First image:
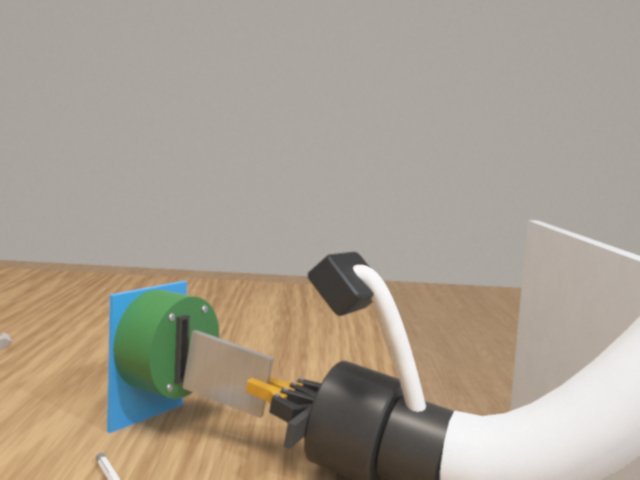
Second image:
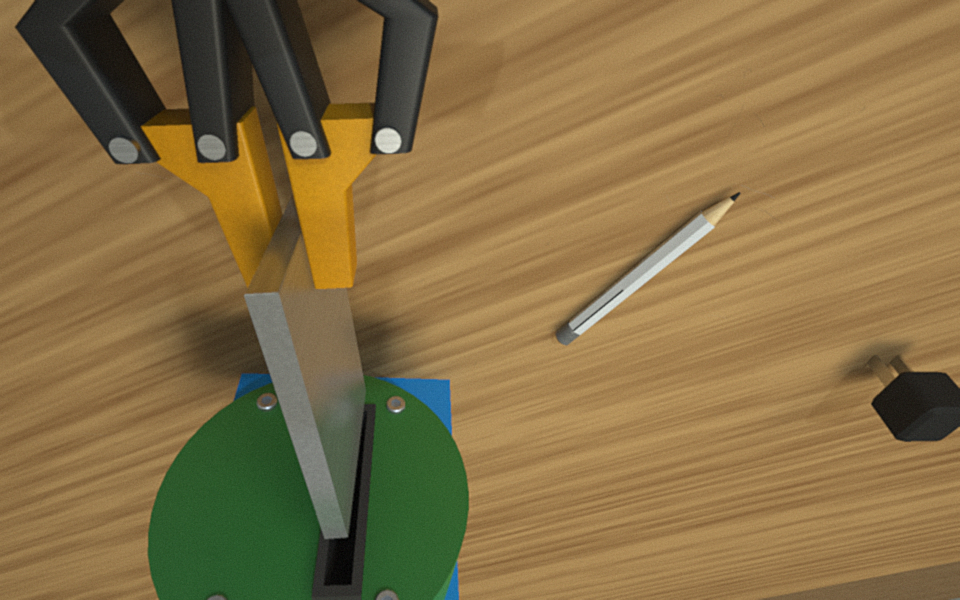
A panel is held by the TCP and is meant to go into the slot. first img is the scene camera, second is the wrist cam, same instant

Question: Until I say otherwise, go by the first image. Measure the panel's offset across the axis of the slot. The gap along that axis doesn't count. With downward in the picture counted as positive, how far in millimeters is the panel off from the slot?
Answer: +7 mm
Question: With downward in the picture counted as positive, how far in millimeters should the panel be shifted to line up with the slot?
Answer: -7 mm
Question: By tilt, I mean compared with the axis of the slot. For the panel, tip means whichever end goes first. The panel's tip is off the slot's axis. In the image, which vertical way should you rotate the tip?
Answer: Down
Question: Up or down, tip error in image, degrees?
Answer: Up 5.0°
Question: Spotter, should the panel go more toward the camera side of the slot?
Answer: Yes
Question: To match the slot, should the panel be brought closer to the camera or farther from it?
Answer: Closer
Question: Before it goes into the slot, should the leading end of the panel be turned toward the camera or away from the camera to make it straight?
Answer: away
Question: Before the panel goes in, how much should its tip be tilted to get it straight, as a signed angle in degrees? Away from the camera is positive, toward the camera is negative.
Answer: +10.8°
